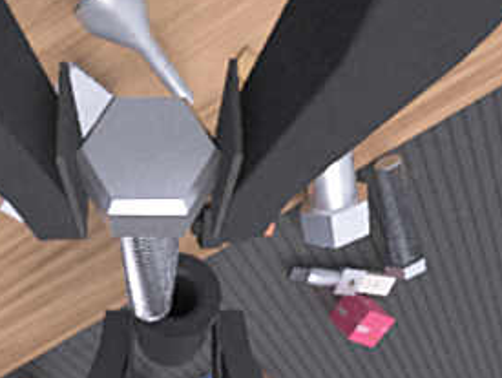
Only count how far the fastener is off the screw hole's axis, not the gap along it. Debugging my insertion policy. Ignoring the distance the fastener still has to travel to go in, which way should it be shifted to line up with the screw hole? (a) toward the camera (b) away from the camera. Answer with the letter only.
b

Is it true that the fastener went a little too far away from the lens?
No

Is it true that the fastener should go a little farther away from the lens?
Yes

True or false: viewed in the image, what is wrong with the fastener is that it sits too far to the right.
False

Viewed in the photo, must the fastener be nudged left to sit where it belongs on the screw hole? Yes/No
No

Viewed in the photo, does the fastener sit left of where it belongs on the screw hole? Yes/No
Yes
